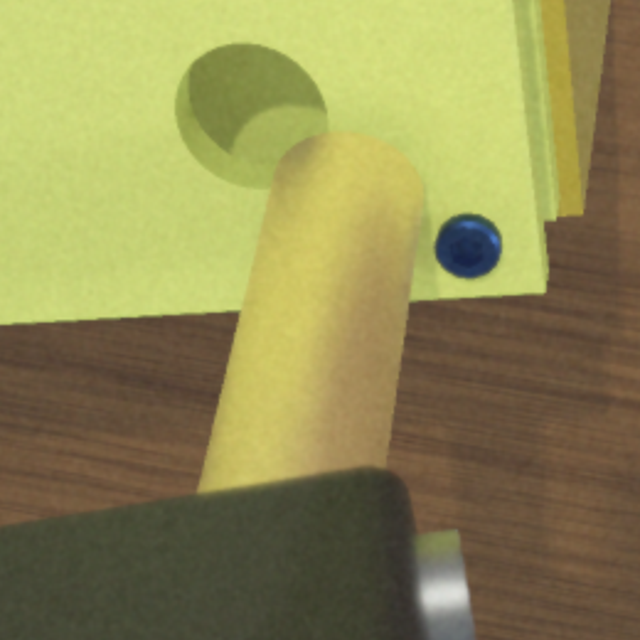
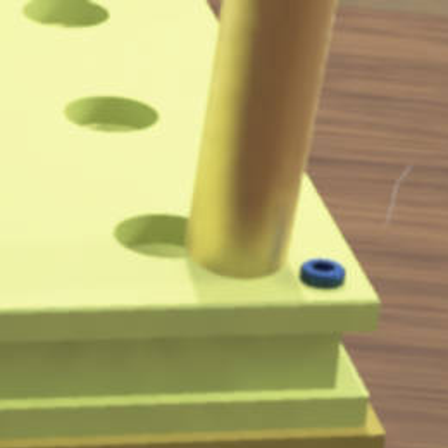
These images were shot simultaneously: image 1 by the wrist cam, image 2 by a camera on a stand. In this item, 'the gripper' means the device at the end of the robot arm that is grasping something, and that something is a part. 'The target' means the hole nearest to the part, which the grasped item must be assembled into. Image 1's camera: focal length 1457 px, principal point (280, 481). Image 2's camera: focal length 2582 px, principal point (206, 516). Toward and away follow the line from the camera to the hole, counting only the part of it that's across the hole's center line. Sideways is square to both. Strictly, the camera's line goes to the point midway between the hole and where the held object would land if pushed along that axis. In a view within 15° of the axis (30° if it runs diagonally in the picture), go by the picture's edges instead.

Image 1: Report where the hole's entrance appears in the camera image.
(251, 118)
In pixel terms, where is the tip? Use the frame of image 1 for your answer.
(347, 192)
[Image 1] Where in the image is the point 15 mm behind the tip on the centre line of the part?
(321, 329)
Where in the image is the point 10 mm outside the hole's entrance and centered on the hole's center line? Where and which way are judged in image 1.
(219, 180)
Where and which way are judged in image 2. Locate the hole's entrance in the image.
(166, 235)
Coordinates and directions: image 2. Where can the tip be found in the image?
(236, 247)
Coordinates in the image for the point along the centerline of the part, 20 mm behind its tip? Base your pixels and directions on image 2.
(262, 101)
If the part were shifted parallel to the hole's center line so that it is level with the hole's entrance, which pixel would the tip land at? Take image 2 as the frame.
(235, 258)
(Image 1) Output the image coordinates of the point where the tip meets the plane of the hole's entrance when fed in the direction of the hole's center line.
(351, 184)
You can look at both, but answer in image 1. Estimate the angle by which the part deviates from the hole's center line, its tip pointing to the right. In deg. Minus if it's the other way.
-7.3
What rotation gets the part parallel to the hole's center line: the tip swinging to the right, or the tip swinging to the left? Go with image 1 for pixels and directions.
Right
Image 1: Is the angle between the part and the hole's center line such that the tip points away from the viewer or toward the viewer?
Toward
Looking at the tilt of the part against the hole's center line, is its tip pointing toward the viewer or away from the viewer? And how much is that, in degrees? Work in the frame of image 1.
Toward, 9.8°
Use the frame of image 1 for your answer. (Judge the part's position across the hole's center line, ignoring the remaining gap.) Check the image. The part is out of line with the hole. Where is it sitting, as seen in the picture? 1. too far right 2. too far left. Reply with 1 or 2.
1
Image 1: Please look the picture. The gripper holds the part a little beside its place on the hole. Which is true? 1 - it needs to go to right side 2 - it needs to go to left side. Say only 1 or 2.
2
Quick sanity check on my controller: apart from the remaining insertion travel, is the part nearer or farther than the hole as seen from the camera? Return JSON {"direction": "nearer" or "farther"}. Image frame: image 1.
{"direction": "farther"}
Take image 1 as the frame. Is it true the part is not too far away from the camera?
No
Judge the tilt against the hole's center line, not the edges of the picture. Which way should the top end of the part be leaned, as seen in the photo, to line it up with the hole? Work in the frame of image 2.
Left
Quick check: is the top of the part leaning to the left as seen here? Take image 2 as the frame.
No.
